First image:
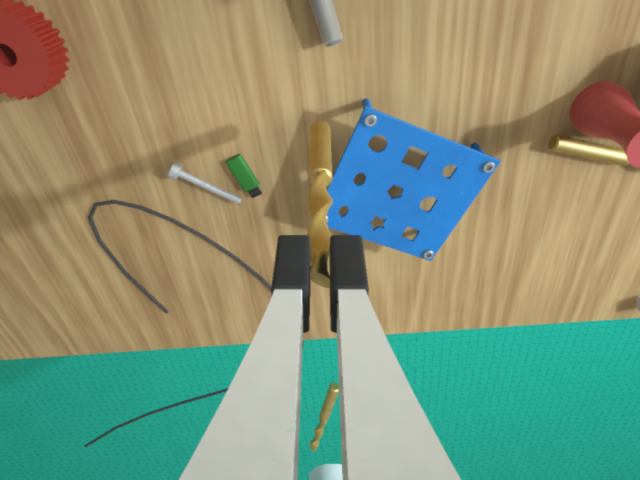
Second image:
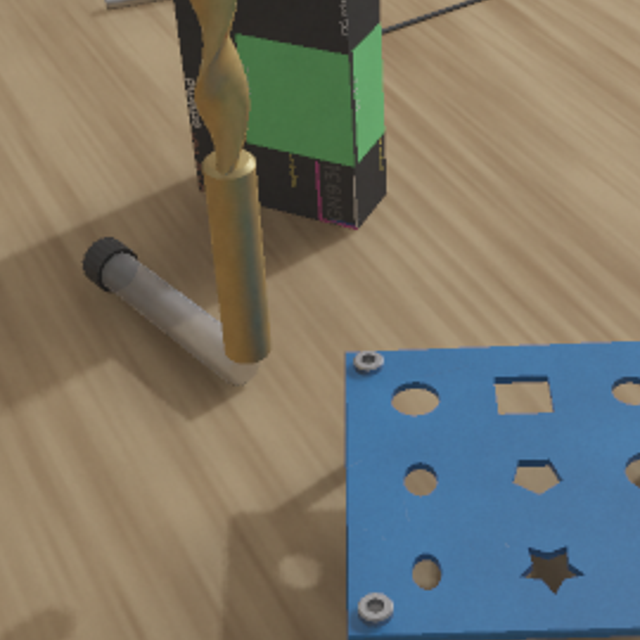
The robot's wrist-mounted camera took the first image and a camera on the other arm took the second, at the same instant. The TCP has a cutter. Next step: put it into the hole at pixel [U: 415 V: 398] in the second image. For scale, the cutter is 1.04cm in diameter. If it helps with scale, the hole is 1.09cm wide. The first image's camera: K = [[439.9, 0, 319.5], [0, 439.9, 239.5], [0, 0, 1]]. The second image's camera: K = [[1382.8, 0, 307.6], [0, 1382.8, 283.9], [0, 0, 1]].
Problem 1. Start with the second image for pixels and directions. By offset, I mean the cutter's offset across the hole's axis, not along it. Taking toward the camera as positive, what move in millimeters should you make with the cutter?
3 mm

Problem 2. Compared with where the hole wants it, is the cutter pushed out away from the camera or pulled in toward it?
Pushed out

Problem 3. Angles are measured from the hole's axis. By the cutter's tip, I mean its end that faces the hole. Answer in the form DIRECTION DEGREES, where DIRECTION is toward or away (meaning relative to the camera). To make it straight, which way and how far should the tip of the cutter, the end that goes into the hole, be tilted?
toward 3

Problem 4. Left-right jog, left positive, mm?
-36 mm

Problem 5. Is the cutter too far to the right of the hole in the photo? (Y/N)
N
